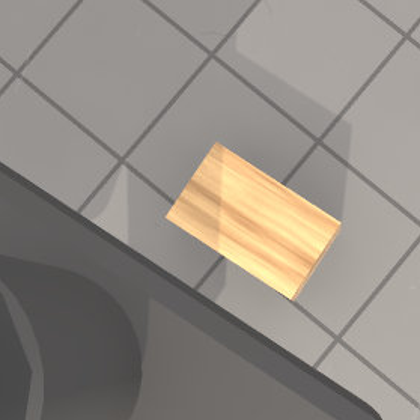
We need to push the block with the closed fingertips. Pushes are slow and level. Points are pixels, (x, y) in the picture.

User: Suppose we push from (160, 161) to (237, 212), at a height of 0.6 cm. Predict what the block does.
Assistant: It slides along with almost no turn.
